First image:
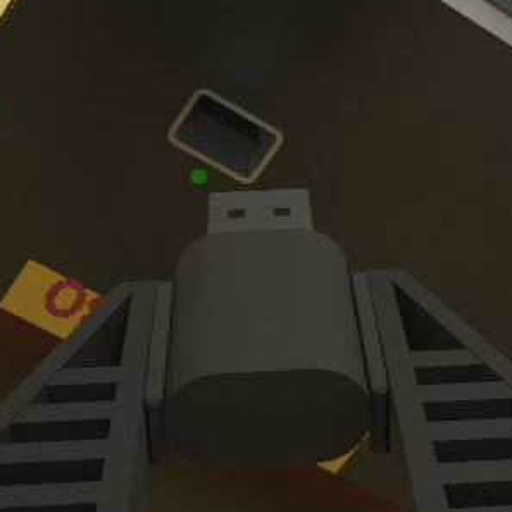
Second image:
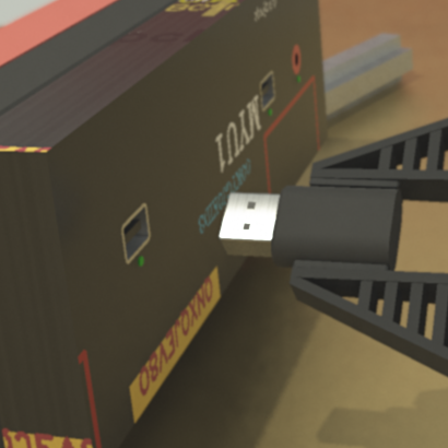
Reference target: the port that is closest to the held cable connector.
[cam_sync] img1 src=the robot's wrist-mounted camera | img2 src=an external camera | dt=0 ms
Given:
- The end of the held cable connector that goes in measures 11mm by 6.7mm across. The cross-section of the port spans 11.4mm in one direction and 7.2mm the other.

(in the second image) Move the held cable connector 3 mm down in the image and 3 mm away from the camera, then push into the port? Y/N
No. That move goes the wrong way. Turn the held cable connector 35 deg clockwise, as seen from its rear end. Move the held cable connector 3 mm down in the image and 3 mm towards the camera. Then push it straight in.
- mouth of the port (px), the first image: [225, 136]
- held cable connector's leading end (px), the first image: [259, 216]
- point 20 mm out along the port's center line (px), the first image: [224, 214]
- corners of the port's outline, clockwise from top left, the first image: [202, 92], [279, 137], [248, 179], [171, 136]
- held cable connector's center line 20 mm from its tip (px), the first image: [263, 320]
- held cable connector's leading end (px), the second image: [228, 223]
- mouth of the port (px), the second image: [136, 232]
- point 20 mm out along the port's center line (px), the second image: [228, 237]
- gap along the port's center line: 19 mm
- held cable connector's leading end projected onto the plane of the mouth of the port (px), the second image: [142, 219]
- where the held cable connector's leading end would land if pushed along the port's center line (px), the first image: [256, 143]
